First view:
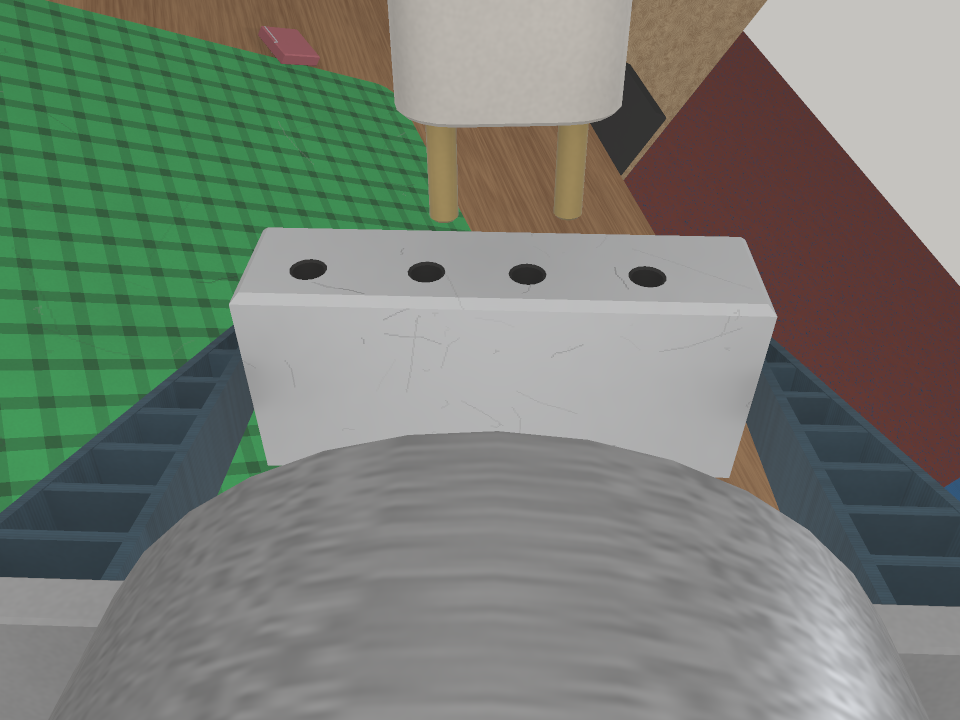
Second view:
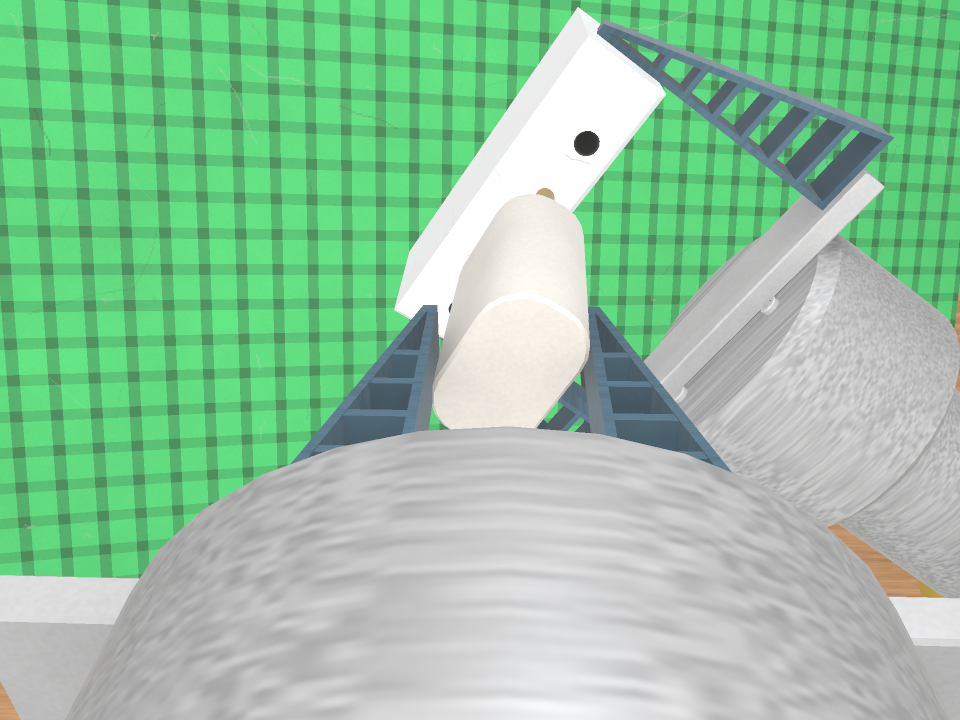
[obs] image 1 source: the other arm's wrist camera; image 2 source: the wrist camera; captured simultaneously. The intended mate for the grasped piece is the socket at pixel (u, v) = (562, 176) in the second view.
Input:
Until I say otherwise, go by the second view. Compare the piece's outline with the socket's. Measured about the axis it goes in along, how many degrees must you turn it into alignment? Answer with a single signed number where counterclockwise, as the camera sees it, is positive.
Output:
-4 degrees
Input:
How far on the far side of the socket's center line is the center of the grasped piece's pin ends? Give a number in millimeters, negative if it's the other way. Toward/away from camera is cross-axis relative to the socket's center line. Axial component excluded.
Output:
8.8
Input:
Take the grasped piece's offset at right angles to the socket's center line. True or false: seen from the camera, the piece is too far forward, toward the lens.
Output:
False
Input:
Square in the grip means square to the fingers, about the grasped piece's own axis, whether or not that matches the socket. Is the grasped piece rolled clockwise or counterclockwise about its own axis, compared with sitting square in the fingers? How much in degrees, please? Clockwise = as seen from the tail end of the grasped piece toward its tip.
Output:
clockwise, 30°
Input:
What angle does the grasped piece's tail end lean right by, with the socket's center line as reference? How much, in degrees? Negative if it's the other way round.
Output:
-3
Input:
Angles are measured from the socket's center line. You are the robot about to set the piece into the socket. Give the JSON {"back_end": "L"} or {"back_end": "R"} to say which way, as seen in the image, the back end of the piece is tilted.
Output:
{"back_end": "L"}
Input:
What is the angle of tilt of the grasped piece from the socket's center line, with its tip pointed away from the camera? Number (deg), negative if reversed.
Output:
1
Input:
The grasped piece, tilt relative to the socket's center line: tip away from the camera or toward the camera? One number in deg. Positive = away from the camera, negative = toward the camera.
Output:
1
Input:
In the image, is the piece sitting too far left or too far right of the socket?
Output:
Left
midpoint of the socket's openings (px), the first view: [587, 275]
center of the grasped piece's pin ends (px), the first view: [505, 216]
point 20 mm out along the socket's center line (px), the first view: [599, 158]
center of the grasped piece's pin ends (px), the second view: [523, 229]
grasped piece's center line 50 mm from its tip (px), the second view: [511, 335]
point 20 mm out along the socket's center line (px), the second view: [566, 208]
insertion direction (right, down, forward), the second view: [0.04, -0.54, 0.84]
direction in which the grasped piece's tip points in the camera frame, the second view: [0.09, -0.53, 0.85]
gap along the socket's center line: 9.1 mm
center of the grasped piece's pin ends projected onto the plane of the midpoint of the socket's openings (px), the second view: [522, 214]
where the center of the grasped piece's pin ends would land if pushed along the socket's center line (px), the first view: [504, 266]
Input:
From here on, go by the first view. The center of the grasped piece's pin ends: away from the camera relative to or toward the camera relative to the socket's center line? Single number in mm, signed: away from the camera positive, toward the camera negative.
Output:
1.2
